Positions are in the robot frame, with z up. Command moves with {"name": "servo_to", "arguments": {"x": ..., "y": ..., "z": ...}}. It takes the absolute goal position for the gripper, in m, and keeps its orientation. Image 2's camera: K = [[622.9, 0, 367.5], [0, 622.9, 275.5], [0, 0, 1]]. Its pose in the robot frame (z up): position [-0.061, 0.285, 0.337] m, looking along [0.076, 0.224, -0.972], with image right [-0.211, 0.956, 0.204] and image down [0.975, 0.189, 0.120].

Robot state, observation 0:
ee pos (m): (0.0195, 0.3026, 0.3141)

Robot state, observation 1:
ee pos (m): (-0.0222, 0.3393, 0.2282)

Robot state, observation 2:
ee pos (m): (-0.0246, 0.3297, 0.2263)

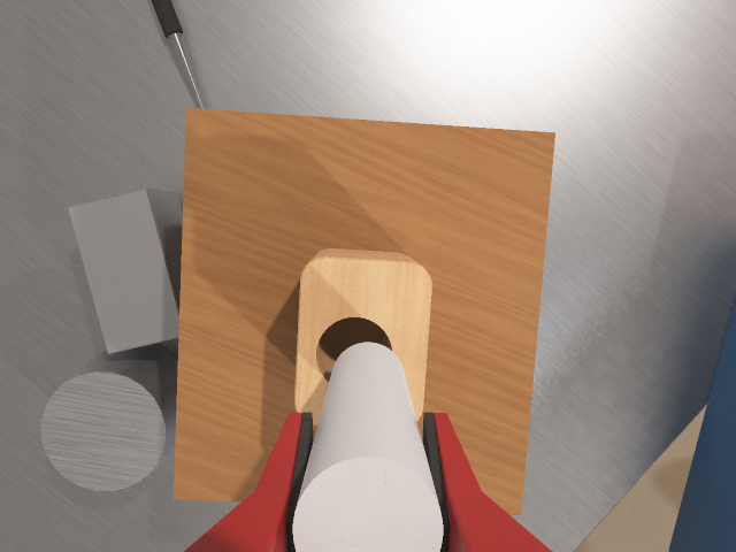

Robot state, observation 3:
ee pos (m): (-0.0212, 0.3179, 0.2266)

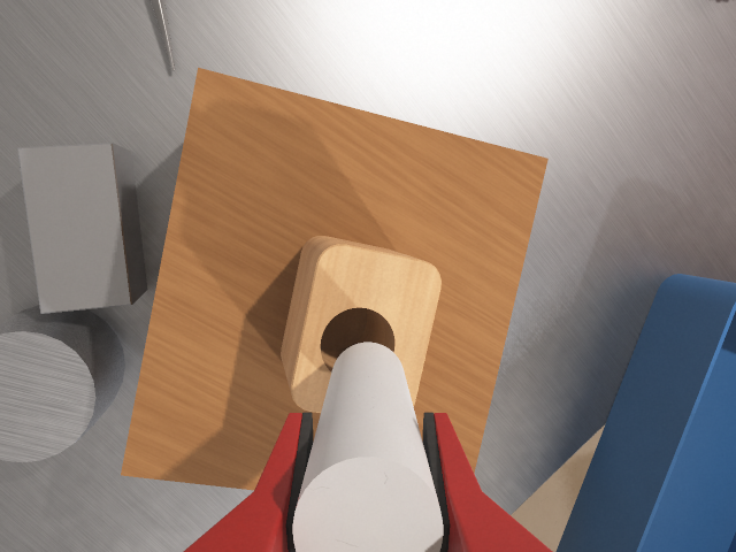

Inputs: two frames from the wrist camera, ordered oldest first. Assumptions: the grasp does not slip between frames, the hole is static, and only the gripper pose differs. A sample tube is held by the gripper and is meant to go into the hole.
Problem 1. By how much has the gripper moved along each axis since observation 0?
(-0.0407, 0.0153, -0.0875)
